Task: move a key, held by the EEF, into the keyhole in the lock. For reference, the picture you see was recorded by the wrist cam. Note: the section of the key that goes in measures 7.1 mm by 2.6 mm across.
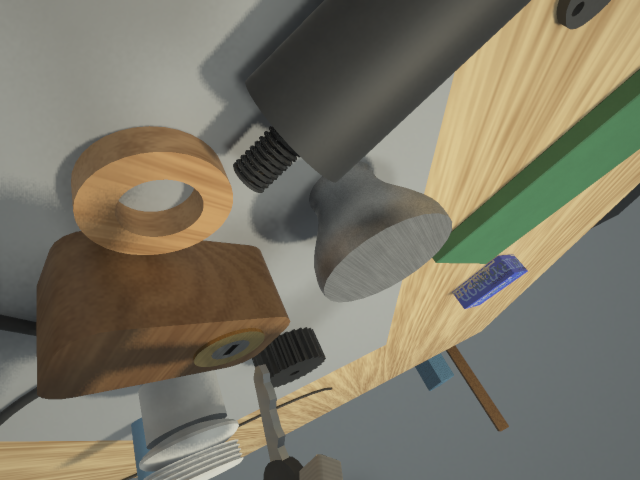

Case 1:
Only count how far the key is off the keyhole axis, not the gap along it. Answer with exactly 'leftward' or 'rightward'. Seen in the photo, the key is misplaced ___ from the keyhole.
rightward
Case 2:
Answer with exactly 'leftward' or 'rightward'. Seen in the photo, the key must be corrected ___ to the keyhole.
leftward
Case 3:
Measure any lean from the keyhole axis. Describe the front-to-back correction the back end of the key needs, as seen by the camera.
Leaning toward the camera
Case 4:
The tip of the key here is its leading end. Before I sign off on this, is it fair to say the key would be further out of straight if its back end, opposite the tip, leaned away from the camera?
Yes
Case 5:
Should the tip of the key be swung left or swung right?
It should be swung left.
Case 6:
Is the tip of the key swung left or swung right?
It's swung right.
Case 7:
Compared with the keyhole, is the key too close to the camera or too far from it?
Too close
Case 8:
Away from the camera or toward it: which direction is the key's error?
Toward the camera.
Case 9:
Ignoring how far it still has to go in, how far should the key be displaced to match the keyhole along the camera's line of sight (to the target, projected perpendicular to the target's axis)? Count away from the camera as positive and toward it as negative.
+4 mm
